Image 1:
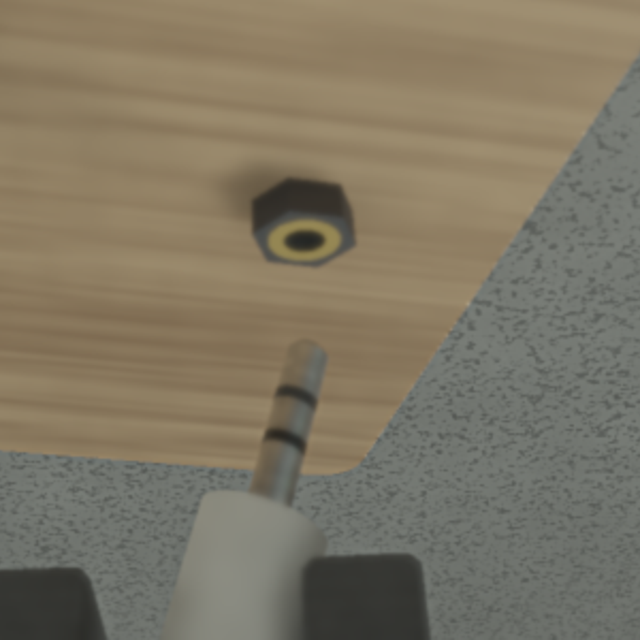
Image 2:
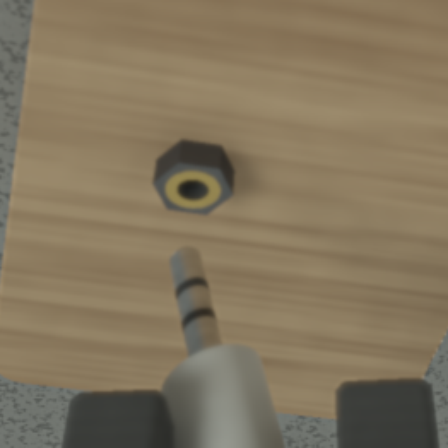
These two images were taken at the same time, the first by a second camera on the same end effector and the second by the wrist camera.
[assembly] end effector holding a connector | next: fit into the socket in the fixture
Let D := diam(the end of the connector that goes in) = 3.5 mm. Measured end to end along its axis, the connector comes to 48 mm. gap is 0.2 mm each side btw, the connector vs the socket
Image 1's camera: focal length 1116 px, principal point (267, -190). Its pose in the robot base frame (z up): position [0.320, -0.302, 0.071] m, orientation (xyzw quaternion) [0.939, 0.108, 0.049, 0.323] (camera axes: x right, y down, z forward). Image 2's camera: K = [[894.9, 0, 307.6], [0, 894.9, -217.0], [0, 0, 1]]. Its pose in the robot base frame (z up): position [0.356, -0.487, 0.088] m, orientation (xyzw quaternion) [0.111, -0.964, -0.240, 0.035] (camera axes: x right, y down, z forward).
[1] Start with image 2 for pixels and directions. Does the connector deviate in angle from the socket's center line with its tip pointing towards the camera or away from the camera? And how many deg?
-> Away, 3°
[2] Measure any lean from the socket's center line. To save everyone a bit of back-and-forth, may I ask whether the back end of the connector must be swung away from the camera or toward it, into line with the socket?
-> Away
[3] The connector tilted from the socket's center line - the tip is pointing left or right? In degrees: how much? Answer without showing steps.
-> Left, 17°
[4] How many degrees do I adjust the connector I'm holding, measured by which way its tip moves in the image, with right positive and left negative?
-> 17°
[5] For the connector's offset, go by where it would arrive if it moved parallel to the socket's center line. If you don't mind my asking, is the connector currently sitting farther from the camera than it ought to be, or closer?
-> closer
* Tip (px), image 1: (309, 347)
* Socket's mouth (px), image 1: (304, 240)
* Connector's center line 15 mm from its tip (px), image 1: (260, 537)
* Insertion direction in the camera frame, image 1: [-0.02, -0.62, 0.79]
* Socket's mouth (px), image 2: (193, 189)
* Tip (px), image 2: (183, 254)
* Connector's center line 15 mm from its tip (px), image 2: (214, 389)
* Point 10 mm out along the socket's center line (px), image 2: (184, 267)
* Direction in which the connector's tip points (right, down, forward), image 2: [-0.31, -0.43, 0.85]
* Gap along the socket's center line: 9 mm
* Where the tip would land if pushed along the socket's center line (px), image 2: (192, 182)
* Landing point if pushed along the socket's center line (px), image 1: (304, 247)
